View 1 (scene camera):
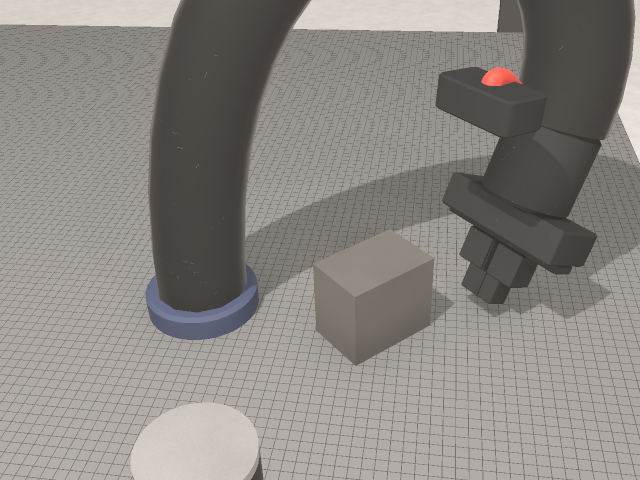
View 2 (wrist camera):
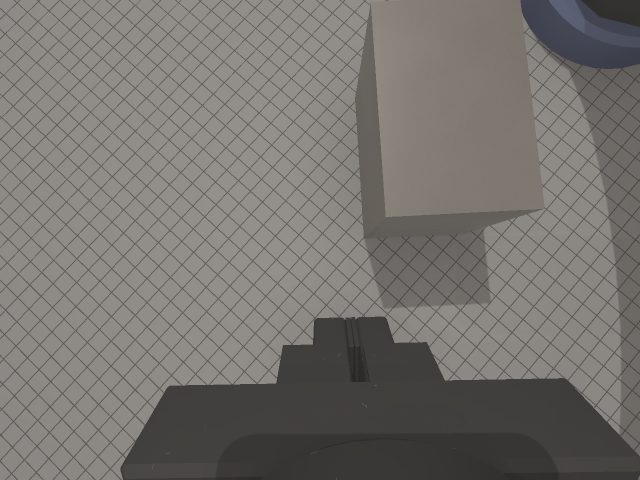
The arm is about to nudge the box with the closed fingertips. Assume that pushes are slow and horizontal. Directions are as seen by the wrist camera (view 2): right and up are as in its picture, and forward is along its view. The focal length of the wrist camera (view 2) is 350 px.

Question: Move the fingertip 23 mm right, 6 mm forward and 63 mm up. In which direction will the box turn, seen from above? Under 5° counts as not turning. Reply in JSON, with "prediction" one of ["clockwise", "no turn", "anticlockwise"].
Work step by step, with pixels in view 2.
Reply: The push goes from (350, 336) to (400, 195).
In view 2, it goes mostly up.
The center of mass is at (426, 139). Projected to the push's height, it's at (416, 153).
The push's line passes through the center of mass.
Pushing up, through the center of mass, slides it with almost no turn.
Answer: {"prediction": "no turn"}
